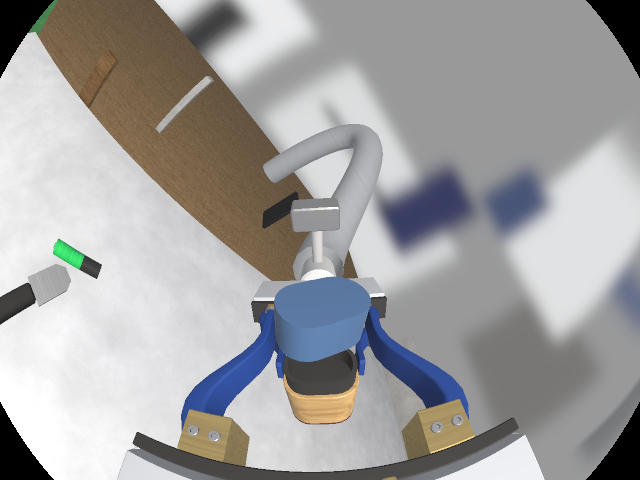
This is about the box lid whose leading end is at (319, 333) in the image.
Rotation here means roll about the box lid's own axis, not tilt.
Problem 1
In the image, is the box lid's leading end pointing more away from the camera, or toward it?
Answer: away
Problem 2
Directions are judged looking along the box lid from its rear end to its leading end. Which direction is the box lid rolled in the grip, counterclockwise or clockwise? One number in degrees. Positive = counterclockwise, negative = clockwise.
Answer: +26.1
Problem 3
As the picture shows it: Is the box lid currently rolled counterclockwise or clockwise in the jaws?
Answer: counterclockwise
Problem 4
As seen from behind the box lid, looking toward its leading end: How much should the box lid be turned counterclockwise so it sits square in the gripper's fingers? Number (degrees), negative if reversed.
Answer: -26.1
